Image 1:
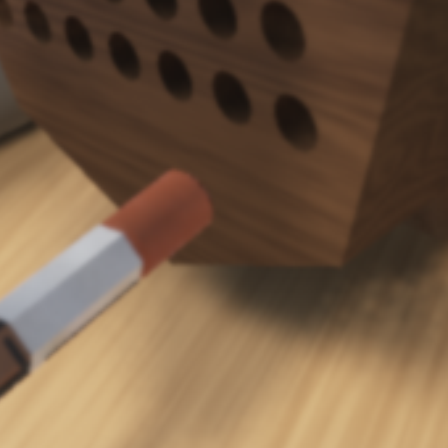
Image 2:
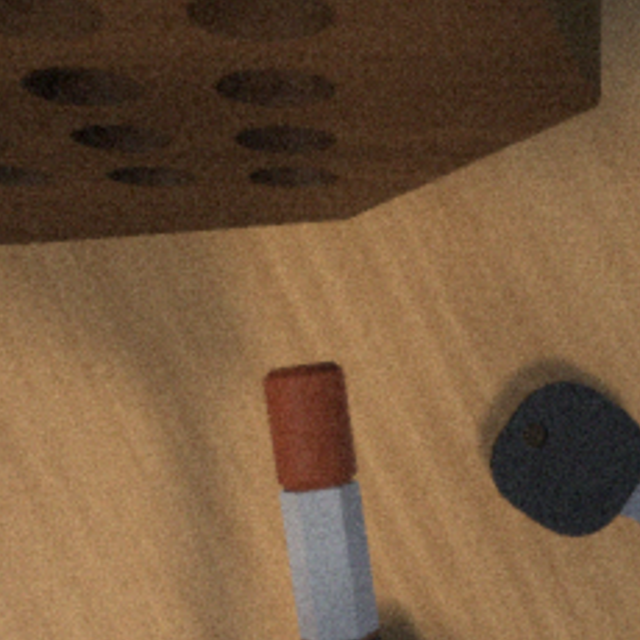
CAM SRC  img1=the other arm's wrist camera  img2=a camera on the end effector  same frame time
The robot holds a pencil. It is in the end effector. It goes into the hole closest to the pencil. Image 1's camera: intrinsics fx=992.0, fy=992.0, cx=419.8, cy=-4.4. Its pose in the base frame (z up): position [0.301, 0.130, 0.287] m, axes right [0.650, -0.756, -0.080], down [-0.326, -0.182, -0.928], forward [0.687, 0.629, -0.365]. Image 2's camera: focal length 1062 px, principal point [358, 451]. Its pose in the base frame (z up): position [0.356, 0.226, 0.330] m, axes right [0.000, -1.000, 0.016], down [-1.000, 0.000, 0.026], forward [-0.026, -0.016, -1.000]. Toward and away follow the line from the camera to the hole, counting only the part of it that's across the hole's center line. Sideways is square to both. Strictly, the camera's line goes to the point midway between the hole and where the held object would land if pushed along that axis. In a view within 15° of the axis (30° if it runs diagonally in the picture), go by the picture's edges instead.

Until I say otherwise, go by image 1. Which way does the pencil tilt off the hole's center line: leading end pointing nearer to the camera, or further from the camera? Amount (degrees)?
4° further
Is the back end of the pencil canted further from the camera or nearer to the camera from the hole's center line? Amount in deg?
4° nearer
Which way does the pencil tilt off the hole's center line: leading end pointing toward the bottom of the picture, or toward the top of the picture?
Up
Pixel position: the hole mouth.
[295, 123]
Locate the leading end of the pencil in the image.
[193, 194]
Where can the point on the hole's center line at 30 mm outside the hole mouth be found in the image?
[117, 222]
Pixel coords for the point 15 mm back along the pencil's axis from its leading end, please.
[105, 264]
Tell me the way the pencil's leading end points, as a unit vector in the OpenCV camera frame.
[0.53, -0.42, 0.74]
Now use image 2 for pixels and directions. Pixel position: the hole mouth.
[293, 177]
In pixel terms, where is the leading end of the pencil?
[301, 365]
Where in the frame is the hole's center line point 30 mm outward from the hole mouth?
[293, 466]
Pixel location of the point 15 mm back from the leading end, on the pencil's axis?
[321, 504]
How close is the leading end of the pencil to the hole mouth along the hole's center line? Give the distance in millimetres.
19.3 mm
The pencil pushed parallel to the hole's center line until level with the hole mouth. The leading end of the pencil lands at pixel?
[301, 180]
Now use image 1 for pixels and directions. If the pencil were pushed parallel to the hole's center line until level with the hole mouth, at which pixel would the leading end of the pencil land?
[300, 132]
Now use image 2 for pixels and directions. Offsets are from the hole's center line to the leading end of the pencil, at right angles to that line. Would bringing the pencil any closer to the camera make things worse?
No
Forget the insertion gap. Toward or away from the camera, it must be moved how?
Toward the camera
